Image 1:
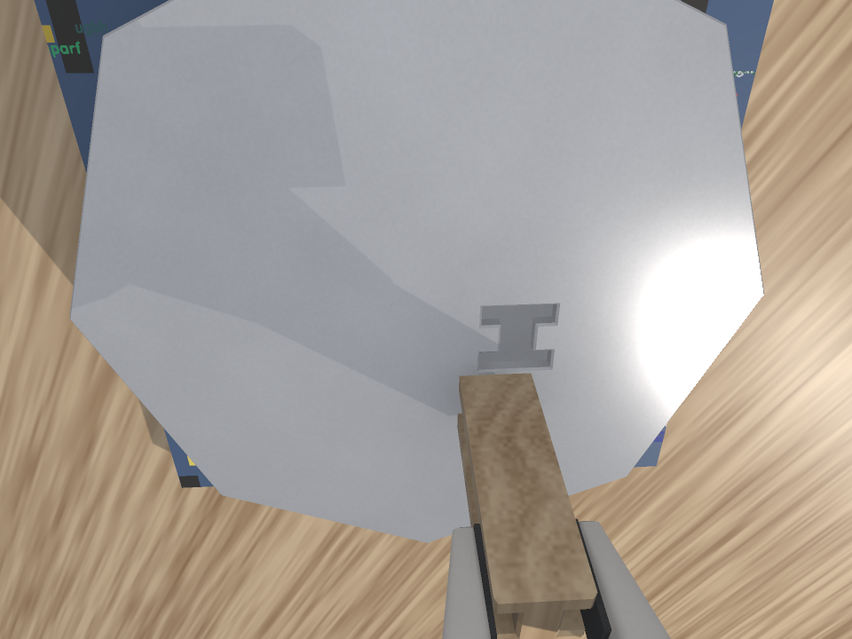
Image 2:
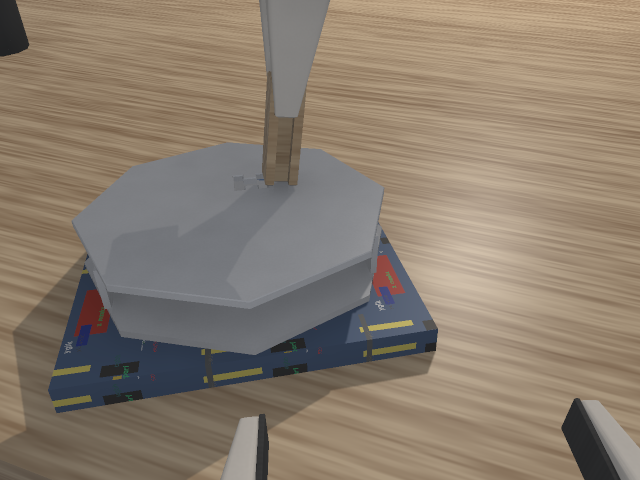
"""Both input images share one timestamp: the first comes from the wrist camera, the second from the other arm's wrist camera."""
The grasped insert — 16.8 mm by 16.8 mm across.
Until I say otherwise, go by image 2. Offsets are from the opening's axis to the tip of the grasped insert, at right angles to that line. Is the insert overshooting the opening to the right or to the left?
right
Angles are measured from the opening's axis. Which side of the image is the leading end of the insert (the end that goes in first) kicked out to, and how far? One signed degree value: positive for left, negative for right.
7°
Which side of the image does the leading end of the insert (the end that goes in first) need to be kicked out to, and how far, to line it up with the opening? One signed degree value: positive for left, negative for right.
-7°
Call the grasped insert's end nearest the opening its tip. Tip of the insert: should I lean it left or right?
Right.
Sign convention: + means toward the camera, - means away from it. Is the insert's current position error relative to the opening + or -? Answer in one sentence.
The error is +.
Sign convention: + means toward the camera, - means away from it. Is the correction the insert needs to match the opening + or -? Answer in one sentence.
The correction is -.
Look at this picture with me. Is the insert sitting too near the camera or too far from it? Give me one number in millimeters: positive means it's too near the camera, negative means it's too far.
+4.4 mm
